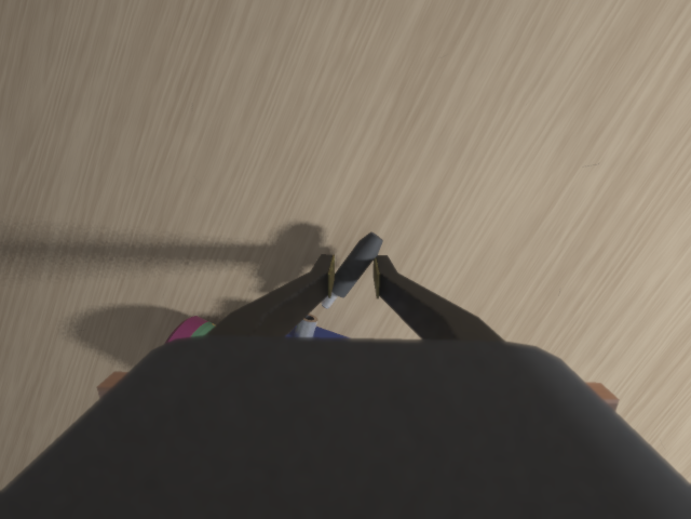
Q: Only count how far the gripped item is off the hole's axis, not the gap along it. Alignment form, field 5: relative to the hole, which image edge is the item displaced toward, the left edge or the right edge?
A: Right edge
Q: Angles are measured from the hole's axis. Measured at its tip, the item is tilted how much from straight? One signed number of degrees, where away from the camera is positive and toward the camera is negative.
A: +3°
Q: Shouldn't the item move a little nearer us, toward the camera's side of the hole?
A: Yes
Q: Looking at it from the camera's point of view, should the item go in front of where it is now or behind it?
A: front
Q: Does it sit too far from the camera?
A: Yes.
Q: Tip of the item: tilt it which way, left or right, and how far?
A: 18° to the right
